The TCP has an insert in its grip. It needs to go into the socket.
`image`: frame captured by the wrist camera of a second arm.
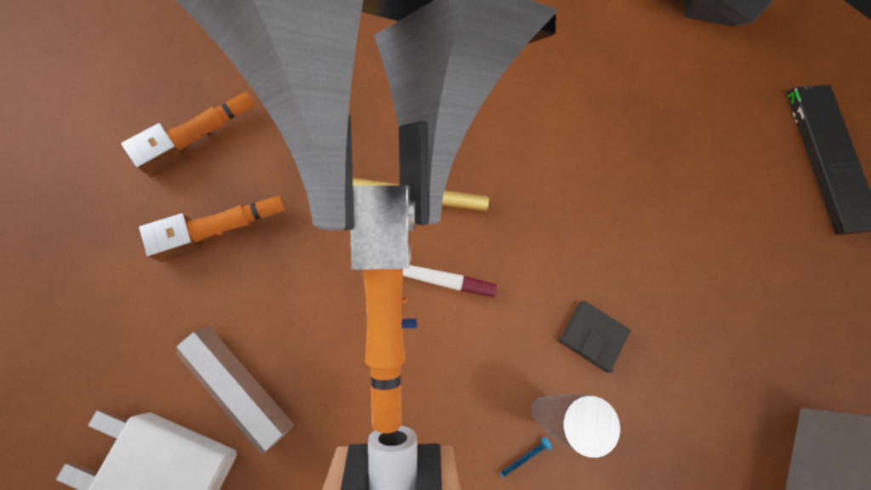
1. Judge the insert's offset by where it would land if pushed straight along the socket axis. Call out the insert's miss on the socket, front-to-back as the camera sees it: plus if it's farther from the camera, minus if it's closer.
-3.6 mm
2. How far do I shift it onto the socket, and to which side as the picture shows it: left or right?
1.5 mm to the right
